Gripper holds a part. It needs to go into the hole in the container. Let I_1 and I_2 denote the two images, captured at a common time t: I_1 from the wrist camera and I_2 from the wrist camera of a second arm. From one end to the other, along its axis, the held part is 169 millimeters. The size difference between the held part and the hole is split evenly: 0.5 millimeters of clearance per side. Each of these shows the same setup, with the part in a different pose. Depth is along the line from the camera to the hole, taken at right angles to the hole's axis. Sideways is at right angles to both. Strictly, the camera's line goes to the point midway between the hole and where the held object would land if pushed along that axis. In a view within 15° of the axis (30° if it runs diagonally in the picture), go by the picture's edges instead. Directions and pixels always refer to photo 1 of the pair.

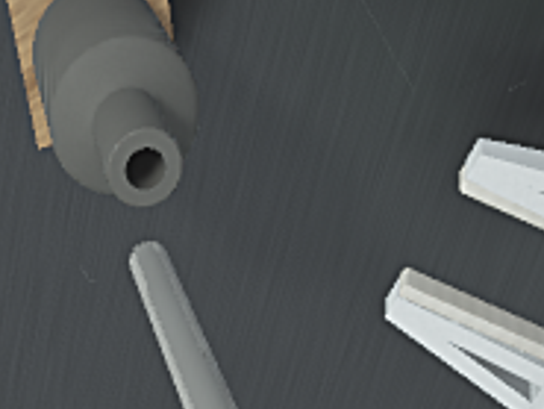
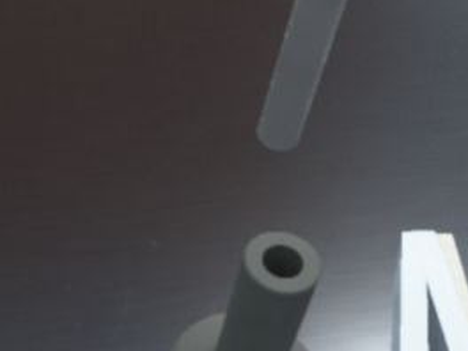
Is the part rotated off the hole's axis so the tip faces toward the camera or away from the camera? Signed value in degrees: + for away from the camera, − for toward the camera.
0
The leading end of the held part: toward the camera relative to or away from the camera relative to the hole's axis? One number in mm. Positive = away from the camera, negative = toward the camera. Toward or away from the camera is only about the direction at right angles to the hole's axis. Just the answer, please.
+5
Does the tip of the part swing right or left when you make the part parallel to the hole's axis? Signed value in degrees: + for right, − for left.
+1
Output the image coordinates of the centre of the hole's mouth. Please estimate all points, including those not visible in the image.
(145, 168)
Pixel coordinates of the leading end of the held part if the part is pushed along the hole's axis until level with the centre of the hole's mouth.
(129, 207)

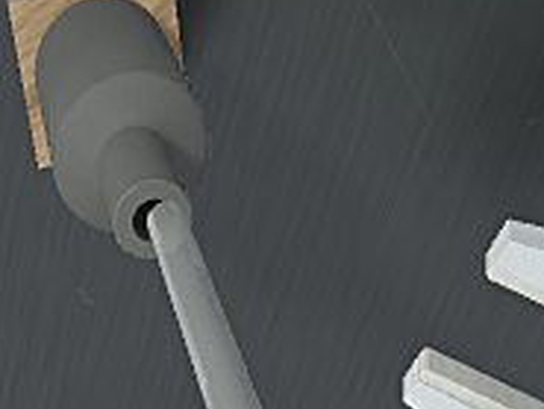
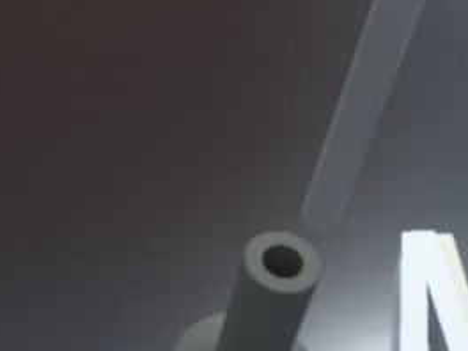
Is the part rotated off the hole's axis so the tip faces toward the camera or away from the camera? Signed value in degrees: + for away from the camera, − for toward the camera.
0
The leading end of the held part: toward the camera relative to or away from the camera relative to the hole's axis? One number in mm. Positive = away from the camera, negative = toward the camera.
-3
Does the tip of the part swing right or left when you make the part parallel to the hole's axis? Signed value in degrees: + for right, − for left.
0
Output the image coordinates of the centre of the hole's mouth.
(153, 220)
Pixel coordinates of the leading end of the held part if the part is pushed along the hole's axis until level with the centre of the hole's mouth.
(158, 197)

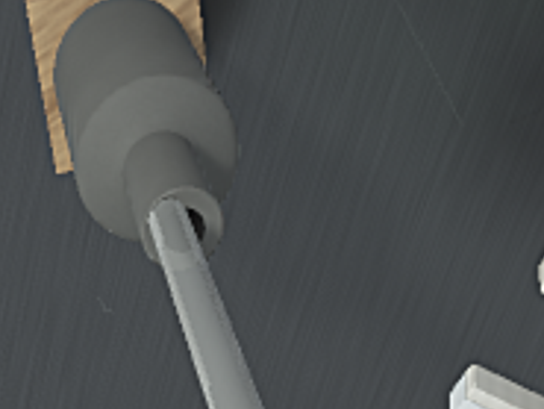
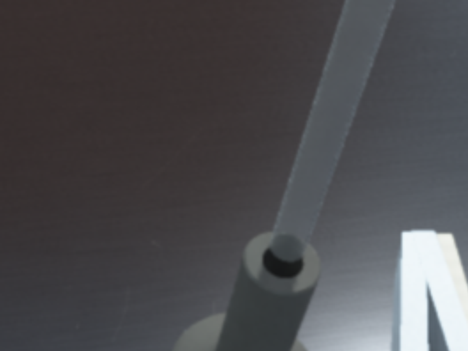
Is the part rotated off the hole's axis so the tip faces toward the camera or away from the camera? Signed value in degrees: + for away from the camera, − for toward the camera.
0
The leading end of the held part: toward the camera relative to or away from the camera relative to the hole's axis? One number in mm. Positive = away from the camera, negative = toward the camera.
-3
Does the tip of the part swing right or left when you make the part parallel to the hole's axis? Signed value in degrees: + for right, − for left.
0
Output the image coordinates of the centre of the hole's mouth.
(183, 230)
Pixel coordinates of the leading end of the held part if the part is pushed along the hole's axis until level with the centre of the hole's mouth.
(168, 218)

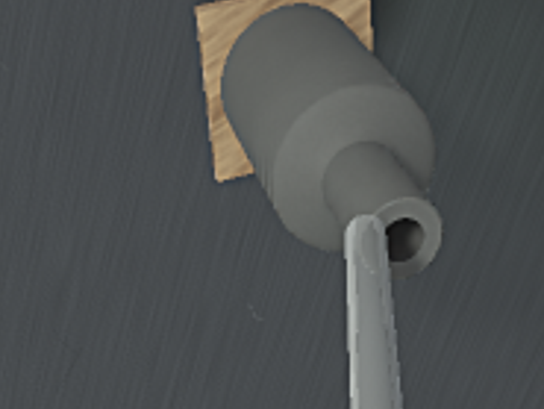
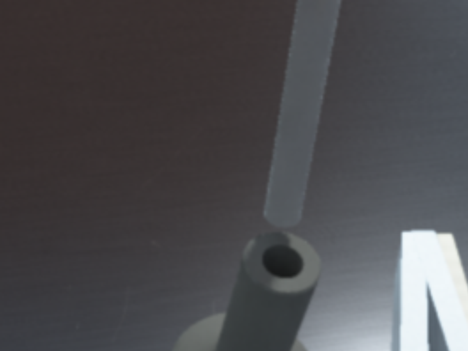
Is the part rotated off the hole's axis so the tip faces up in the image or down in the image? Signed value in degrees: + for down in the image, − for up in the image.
0
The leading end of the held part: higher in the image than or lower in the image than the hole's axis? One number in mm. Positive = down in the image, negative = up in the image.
-2
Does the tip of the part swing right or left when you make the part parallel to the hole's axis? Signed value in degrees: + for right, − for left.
-11
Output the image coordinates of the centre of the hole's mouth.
(402, 240)
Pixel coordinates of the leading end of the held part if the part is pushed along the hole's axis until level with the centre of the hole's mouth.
(361, 227)
